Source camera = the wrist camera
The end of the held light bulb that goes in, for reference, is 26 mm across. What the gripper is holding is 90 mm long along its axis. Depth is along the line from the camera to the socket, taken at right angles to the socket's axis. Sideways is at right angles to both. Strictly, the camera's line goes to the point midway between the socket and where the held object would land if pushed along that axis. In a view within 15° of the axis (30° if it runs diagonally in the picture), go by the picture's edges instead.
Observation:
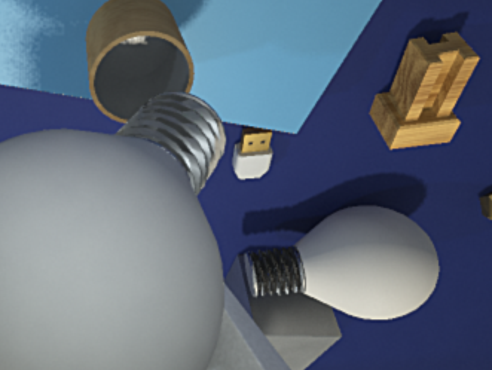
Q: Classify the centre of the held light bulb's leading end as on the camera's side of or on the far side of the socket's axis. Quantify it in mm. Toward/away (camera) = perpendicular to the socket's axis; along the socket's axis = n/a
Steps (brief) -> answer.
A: Leading end at [181, 131], socket at [141, 81]
Gap along the axis ≈ 13.2 mm
Pushed straight in, it lands at [173, 105]
Its miss has a component of 32.8 px away from the camera
Scale that way ≈ 2.9 px/mm
Offset = 32.8 / 2.9 = 11.3 mm
So: far side, 11.3 mm

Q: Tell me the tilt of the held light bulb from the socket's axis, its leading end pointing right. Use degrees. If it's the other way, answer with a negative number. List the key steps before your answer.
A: Leading end at [181, 131]
50 mm back along its center line: [90, 248]
If it were straight, that would be at [229, 279]
The difference has a component of 124.6 px left
At about 4.95 px/mm, that's 124.6 / 4.95 = 25.2 mm
Its back end leans asin(25.2 / 50) = 30° that way, so its leading end points right
So: 30

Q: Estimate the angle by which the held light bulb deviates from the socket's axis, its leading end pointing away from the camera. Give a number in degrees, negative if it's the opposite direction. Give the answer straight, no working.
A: 13

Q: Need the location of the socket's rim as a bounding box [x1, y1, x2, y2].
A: [94, 36, 189, 120]

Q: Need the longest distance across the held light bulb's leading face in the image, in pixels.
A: 86 px

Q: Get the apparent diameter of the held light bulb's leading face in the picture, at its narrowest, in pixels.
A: 69 px

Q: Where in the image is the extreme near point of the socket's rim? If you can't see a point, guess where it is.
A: [128, 39]

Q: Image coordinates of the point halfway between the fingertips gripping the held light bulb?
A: [69, 229]

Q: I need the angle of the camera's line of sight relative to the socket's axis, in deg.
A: 31°

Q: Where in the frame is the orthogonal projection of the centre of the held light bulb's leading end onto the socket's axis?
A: [147, 106]
